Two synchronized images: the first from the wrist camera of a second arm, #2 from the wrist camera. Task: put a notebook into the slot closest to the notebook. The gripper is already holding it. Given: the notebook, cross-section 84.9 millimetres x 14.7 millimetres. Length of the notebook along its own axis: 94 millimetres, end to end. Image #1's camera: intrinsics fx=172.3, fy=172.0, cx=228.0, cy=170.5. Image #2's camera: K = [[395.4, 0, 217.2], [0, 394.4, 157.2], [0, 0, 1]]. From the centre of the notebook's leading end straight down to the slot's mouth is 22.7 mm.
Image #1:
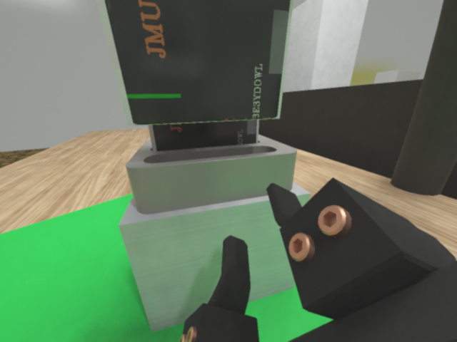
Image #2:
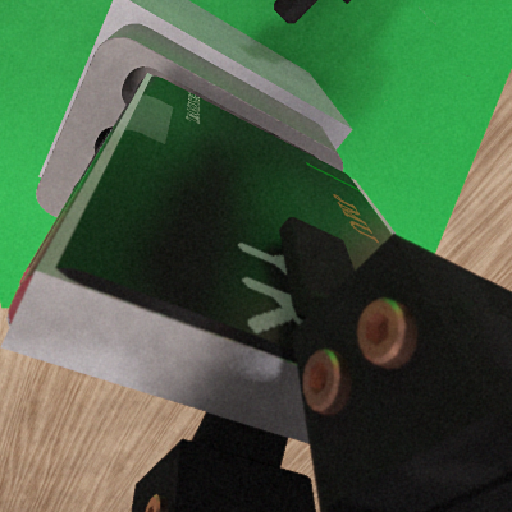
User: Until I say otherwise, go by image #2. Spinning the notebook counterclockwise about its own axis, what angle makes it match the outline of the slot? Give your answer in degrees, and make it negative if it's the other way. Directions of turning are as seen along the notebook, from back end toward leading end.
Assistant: -1
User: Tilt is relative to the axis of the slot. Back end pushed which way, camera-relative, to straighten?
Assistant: Away from the camera.
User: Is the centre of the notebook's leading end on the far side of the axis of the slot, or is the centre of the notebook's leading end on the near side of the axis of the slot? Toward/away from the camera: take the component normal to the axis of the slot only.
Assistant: Near side
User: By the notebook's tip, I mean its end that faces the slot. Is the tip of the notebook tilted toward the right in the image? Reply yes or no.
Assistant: no
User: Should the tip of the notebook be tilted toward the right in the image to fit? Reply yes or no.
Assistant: yes
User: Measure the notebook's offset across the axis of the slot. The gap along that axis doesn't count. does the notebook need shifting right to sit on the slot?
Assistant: no
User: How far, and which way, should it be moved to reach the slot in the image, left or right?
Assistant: 7.8 mm left
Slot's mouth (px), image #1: (215, 153)
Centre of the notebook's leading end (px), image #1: (210, 120)
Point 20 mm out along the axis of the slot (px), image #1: (213, 123)
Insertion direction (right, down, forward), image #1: [0.02, 0.93, 0.37]
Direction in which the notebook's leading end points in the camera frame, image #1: [0.00, 0.91, 0.42]
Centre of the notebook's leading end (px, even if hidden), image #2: (248, 144)
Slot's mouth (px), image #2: (226, 133)
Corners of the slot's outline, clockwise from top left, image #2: (135, 58), (328, 163), (301, 196), (115, 101)
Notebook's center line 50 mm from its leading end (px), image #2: (271, 227)
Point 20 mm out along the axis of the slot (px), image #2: (227, 156)
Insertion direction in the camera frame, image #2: [0.00, -0.46, 0.89]
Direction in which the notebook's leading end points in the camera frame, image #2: [-0.04, -0.42, 0.91]
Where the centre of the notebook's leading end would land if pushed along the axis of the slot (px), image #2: (244, 120)
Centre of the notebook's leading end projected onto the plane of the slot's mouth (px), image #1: (212, 157)
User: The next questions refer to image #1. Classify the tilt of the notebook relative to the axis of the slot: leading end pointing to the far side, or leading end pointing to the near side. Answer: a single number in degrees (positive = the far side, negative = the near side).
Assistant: 3
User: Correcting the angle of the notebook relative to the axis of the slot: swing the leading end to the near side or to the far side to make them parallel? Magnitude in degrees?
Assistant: Near side, 3°
